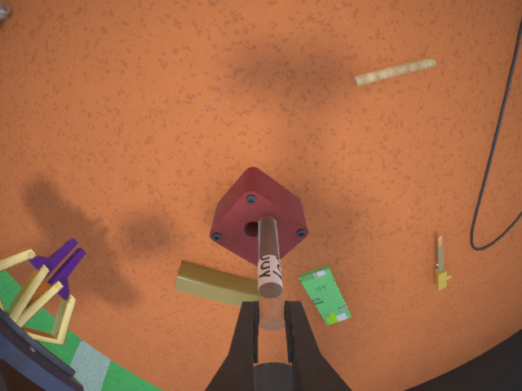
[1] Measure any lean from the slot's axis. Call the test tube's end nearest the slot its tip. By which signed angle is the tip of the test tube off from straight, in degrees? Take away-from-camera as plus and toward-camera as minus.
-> +2°
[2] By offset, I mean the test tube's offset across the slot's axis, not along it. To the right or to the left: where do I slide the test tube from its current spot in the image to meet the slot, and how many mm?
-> To the left, 8.8 mm
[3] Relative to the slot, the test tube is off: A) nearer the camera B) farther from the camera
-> A
